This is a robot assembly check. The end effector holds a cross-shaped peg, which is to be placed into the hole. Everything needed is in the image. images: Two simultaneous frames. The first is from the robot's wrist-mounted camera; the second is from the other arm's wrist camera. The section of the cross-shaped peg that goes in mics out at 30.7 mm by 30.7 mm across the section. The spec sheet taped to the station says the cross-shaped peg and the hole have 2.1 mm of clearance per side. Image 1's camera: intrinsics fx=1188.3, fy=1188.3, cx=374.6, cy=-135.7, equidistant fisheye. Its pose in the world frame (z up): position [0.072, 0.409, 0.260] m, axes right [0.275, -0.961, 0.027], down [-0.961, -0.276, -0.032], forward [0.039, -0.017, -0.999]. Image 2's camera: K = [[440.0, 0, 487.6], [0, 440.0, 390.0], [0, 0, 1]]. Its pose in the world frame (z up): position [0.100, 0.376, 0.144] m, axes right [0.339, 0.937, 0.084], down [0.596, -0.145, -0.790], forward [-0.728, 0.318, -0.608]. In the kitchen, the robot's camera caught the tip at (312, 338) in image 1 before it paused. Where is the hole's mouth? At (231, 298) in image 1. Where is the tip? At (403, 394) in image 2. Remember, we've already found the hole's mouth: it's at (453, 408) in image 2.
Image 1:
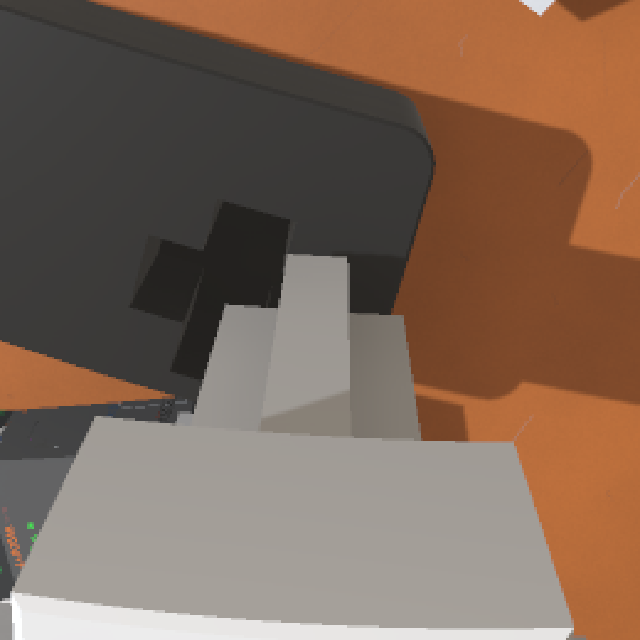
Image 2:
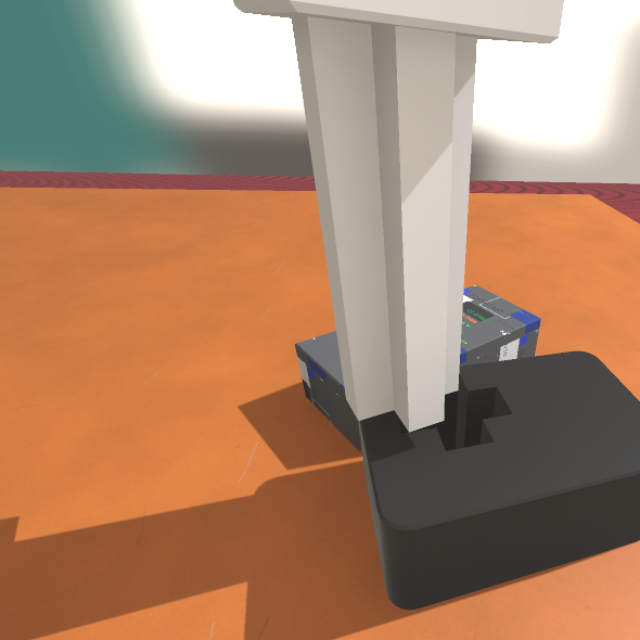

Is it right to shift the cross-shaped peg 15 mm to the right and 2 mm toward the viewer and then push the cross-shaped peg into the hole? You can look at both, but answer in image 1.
Not yet. That move goes the wrong way. Roll the cross-shaped peg 12 degrees clockwise, as seen from its back end. Move the cross-shaped peg 15 mm to the left and 2 mm toward the viewer. Then guide it straight in.
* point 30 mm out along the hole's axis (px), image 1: (214, 359)
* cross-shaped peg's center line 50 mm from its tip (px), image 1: (303, 466)
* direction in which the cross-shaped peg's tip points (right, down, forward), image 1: [-0.03, 0.03, 1.00]
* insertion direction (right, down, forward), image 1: [-0.03, 0.03, 1.00]
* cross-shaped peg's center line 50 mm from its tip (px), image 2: (396, 219)
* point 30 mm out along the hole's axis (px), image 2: (457, 324)
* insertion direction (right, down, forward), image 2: [-0.08, 0.79, 0.61]
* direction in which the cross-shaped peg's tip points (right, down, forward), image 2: [-0.08, 0.79, 0.61]
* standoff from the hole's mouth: 8 mm
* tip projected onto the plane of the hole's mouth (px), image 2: (404, 415)
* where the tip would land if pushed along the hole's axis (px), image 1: (313, 322)
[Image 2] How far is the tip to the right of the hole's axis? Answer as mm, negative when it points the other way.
-15
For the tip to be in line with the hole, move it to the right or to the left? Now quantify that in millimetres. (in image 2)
right, 15 mm
